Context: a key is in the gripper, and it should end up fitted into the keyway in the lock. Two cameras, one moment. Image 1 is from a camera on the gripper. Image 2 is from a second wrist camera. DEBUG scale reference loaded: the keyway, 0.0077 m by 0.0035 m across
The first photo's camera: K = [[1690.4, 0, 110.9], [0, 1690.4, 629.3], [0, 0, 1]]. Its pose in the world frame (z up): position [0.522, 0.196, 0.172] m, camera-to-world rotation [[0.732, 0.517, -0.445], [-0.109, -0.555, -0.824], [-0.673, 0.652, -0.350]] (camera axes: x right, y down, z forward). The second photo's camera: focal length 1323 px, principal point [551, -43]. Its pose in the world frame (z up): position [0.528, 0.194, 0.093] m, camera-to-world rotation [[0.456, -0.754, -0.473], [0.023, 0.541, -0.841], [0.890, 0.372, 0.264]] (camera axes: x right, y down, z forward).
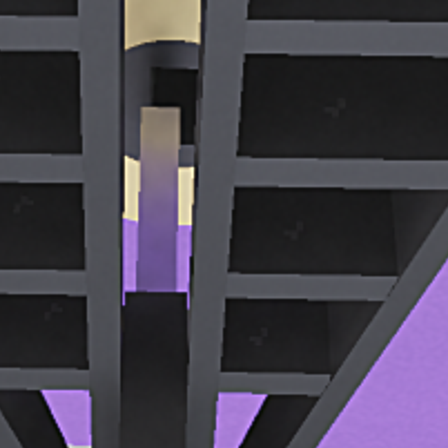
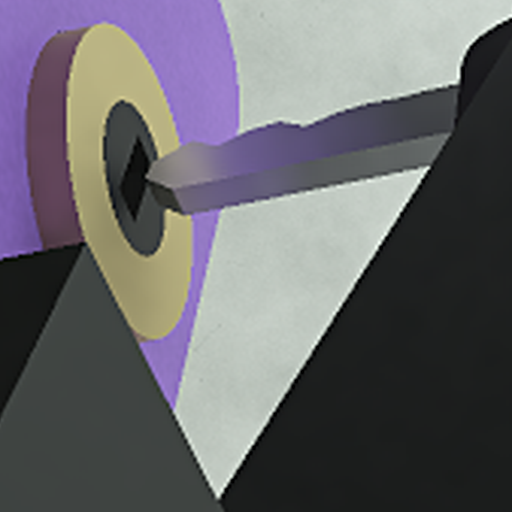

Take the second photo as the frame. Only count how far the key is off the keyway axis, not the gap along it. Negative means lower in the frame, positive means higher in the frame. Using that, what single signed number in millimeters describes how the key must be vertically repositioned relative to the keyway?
+0.8 mm
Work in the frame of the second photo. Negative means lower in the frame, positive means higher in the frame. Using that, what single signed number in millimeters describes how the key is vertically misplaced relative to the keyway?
-0.8 mm
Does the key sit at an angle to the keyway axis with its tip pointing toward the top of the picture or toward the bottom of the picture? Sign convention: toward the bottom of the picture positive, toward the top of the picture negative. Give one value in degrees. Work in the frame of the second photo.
-1
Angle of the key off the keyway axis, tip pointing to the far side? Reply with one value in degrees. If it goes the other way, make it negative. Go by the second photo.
5
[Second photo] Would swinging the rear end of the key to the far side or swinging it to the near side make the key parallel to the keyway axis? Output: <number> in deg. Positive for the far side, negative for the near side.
5
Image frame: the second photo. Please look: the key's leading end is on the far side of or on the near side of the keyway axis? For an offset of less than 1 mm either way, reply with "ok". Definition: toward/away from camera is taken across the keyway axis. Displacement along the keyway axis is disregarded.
ok
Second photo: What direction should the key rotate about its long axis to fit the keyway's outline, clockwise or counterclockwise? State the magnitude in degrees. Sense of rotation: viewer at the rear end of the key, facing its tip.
0°
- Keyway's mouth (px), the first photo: [173, 106]
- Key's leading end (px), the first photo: [160, 118]
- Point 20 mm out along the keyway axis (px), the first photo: [159, 314]
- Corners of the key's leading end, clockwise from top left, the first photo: [142, 107], [178, 107], [178, 129], [141, 129]
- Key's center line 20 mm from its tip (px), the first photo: [155, 311]
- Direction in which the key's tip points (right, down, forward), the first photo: [0.03, -0.83, 0.55]
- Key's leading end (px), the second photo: [154, 183]
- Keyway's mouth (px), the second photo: [135, 177]
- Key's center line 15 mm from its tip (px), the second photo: [328, 147]
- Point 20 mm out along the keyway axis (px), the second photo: [373, 125]
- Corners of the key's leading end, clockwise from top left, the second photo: [152, 162], [164, 189], [157, 204], [145, 178]
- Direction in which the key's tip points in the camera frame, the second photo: [-0.97, 0.21, 0.11]
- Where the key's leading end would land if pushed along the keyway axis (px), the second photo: [139, 187]
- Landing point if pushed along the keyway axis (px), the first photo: [161, 106]
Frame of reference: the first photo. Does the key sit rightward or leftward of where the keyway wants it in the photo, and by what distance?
Leftward, 0.9 mm
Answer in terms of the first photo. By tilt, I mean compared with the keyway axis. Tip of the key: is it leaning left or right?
Left.
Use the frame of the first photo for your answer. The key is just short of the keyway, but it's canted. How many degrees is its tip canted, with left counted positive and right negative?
+2°
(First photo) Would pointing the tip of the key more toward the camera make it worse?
No
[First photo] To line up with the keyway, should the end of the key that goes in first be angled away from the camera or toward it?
toward
